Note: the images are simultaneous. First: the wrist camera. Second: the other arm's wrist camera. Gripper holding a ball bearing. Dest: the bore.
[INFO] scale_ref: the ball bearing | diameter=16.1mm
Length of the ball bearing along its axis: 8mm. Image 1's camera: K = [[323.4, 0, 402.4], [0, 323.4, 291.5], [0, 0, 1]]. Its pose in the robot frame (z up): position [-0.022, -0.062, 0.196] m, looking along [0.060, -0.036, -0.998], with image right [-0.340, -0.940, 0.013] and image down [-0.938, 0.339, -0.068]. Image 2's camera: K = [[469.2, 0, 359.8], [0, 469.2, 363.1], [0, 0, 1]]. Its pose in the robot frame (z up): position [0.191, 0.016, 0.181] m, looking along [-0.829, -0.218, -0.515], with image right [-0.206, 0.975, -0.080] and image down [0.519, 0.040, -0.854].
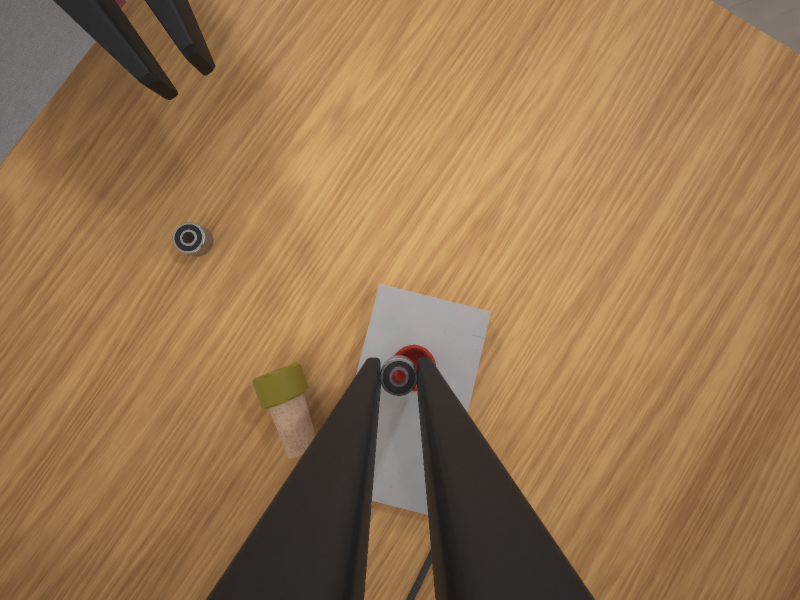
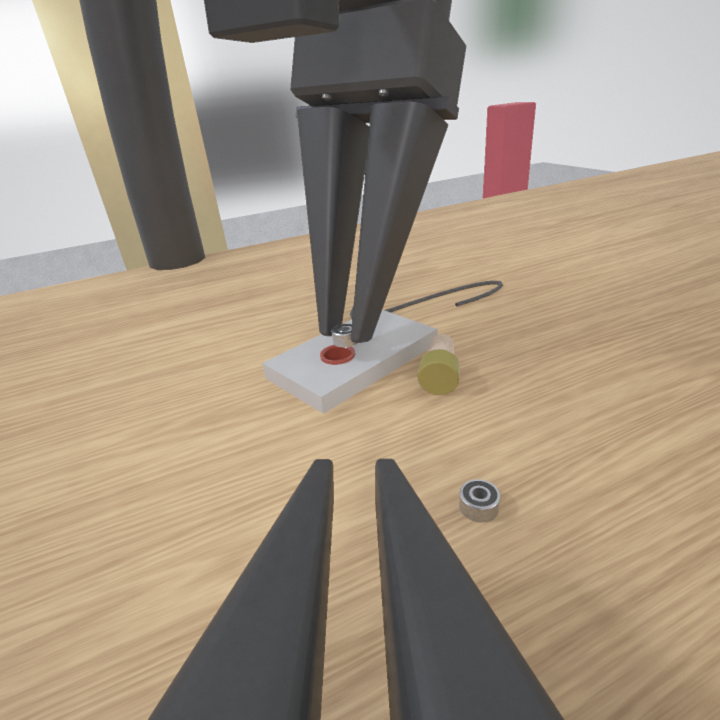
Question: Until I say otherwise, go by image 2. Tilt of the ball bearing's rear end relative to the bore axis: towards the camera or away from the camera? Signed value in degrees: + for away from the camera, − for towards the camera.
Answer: 1
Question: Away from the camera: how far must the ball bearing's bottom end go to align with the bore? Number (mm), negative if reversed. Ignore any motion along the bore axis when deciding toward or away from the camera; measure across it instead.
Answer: 3.6
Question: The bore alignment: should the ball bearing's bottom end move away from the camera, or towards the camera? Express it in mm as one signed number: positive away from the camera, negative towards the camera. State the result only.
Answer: 3.6
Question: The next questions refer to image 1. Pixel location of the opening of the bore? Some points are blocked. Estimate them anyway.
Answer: (413, 368)
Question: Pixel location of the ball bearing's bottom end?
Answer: (398, 373)
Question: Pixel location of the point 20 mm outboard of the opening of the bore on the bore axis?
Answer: (416, 376)
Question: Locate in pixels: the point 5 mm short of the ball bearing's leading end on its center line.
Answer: (398, 375)
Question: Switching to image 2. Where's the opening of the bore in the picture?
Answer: (337, 352)
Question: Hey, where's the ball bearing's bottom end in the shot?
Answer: (346, 340)
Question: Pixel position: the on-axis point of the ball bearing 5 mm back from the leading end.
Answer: (345, 333)
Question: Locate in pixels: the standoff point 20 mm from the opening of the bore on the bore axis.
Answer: (333, 323)
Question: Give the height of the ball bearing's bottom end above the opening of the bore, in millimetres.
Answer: 9.2 mm
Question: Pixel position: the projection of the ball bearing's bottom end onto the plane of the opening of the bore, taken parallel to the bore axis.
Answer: (347, 354)
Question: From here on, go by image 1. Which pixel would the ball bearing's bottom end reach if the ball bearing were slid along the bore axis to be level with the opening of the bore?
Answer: (398, 369)
